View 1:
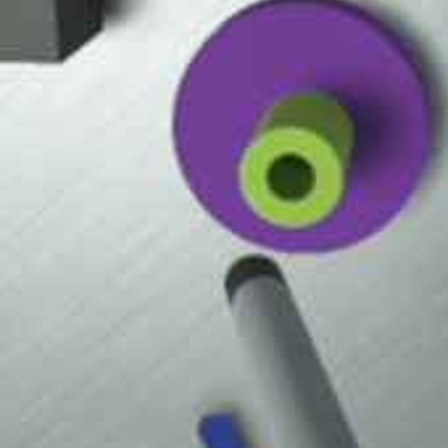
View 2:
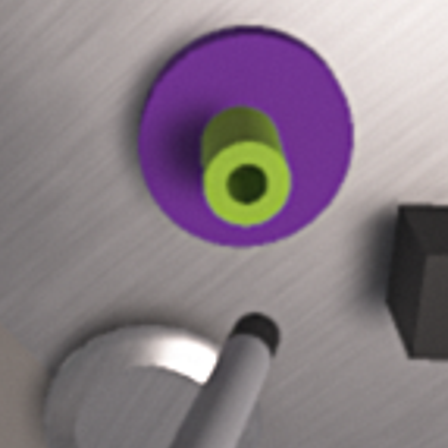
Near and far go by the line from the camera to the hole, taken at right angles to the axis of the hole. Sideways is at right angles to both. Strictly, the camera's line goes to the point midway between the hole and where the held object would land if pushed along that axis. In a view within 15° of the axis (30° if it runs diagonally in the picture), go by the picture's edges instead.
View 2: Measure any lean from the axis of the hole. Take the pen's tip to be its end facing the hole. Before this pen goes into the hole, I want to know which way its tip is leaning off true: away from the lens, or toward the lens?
Away from the lens
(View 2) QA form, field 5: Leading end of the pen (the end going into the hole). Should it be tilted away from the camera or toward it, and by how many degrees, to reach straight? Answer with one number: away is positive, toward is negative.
-3.9°
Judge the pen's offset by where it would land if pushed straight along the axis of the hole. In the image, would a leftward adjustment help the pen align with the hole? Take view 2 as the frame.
No
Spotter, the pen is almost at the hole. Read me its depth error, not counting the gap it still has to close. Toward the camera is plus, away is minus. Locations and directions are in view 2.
-5 mm
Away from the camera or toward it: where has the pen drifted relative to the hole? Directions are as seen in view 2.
Away from it
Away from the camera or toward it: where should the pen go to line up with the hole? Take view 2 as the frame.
Toward it
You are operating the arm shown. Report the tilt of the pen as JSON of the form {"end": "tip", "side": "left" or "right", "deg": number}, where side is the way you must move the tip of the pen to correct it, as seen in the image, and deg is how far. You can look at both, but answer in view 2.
{"end": "tip", "side": "left", "deg": 14.6}
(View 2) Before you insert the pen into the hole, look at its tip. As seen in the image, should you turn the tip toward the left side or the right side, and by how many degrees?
The left side, 14.6 degrees
